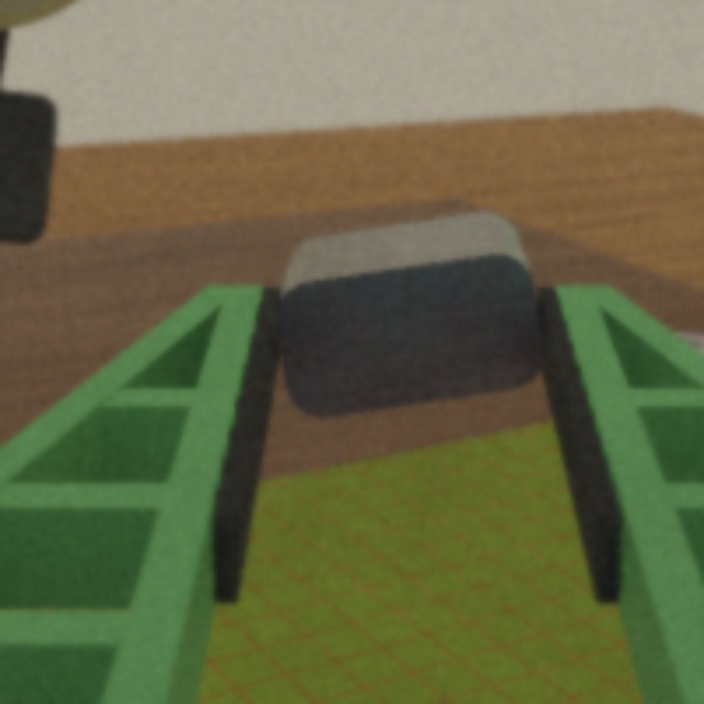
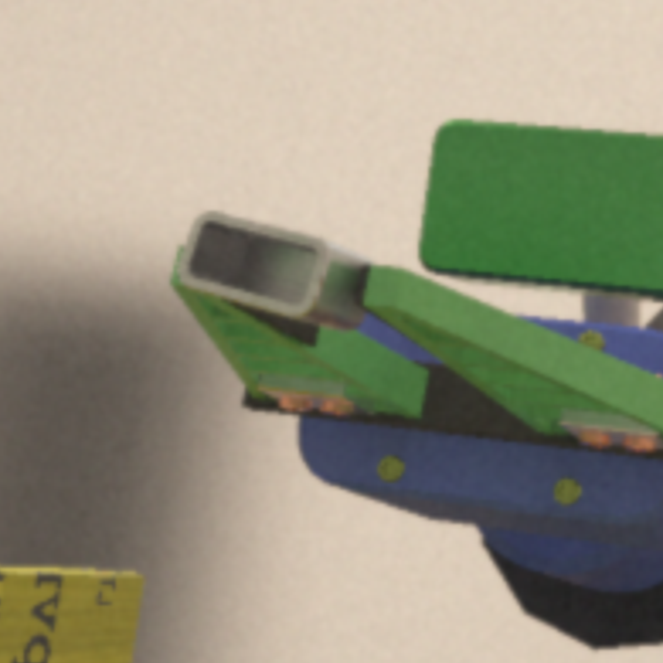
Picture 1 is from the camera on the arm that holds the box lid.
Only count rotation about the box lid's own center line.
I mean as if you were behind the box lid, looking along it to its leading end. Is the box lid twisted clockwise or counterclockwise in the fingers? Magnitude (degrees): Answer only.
Counterclockwise, 8.7°
